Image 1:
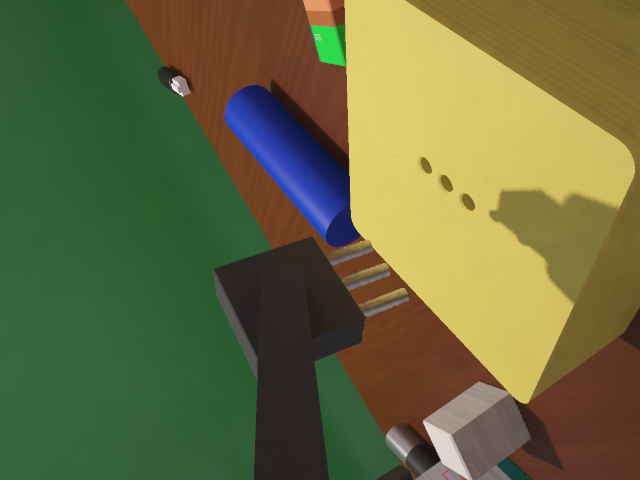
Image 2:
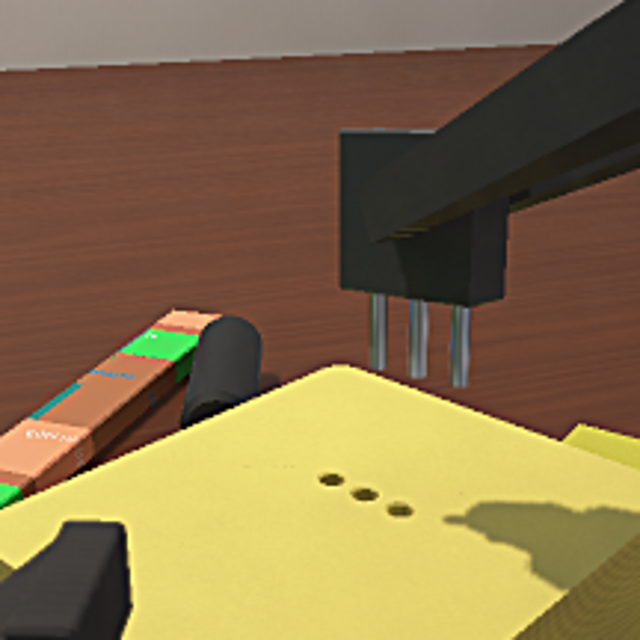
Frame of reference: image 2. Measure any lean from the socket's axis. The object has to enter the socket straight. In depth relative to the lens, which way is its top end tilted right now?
Away from the lens
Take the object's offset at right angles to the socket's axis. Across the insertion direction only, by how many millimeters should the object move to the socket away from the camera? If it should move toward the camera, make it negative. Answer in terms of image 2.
+8.7 mm
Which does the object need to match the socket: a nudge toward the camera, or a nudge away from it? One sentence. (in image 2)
It needs a nudge away from the camera.
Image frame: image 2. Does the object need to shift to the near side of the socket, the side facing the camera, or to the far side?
far
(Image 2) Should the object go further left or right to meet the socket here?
left
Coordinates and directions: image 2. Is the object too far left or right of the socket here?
right
